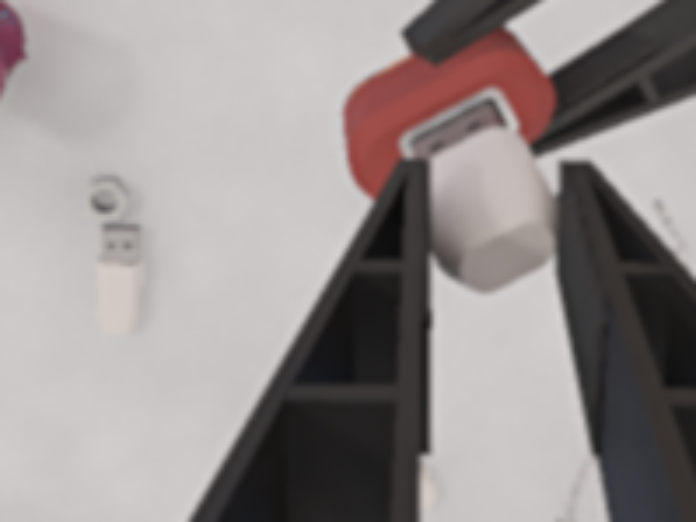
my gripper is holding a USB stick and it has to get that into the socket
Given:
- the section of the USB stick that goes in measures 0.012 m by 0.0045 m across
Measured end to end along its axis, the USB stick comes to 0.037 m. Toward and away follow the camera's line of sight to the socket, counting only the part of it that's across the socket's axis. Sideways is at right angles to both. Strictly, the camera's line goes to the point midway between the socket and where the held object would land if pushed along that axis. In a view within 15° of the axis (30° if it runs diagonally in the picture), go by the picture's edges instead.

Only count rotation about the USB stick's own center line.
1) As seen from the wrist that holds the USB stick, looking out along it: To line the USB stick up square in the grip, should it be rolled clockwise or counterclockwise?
Clockwise
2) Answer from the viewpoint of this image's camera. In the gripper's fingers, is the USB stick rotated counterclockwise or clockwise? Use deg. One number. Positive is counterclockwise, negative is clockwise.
28
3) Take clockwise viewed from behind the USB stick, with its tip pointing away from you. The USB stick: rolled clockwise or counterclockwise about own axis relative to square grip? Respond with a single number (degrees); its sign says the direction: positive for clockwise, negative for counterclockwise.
-28
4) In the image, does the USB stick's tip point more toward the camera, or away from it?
Away
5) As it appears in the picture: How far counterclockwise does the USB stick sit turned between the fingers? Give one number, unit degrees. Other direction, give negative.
28
